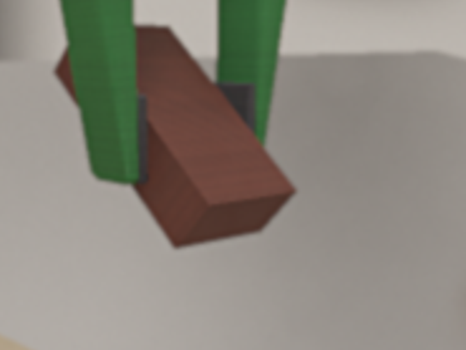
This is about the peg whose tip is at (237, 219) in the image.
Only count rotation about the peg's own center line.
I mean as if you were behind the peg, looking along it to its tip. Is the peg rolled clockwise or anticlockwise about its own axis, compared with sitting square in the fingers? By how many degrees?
5° anticlockwise
